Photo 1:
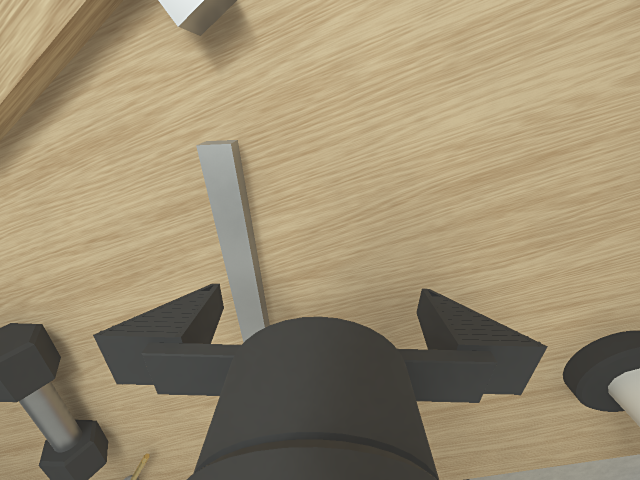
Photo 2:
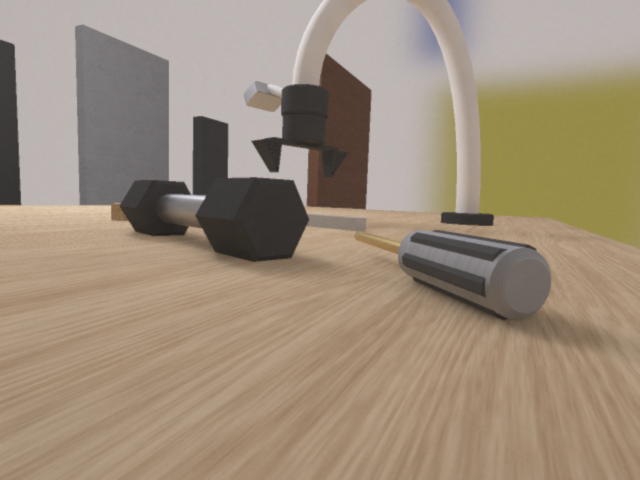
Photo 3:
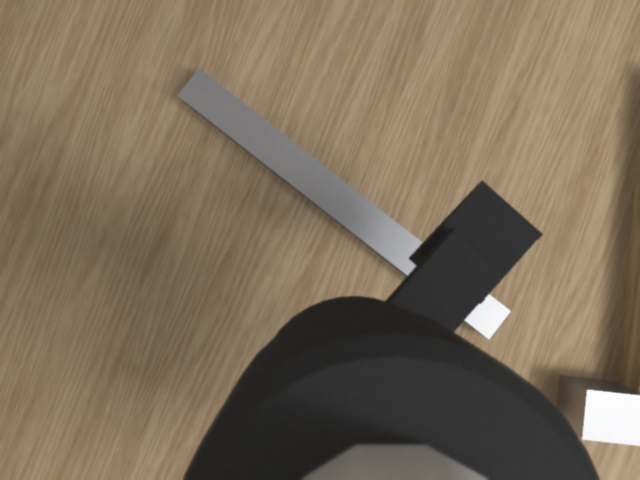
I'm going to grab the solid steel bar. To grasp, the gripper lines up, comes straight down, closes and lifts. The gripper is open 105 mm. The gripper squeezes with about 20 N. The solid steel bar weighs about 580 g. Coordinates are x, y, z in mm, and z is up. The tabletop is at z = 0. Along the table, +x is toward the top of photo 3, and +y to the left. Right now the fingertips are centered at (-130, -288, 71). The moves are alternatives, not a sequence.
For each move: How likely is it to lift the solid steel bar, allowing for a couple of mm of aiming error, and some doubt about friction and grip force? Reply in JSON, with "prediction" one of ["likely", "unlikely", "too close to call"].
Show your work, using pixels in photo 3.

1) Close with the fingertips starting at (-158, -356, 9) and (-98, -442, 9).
Open fingertips: (450, 375) and (592, 275)
Their height above the table: 9 mm
Way in: clear.
The fingers overlap it by 6 mm from their tips.
They only catch its edge, so the first finger pushes it aside.
Answer: {"prediction": "unlikely"}

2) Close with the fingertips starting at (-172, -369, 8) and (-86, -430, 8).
Open fingertips: (472, 397) and (571, 255)
Their height above the table: 8 mm
Way in: clear.
Between the pads: nothing. They close 6 mm to the side of it.
Answer: {"prediction": "unlikely"}

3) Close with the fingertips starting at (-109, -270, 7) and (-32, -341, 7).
Open fingertips: (308, 292) and (424, 166)
Their height above the table: 7 mm
Way in: clear.
The fingers overlap it by 8 mm from their tips.
Width at the pads: 21 mm
Once gripped, the pads press on it head-on.
Weight: about 580 g
Center of mass: (342, 204), 22 mm horizontally from the middle of where it's gripped
The pads can hold that.
Answer: {"prediction": "likely"}

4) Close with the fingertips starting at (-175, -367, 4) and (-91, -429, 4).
Open fingertips: (466, 401) and (565, 263)
Their height above the table: 4 mm
Way in: clear.
Between the pads: nothing. They close 7 mm to the side of it.
Answer: {"prediction": "unlikely"}
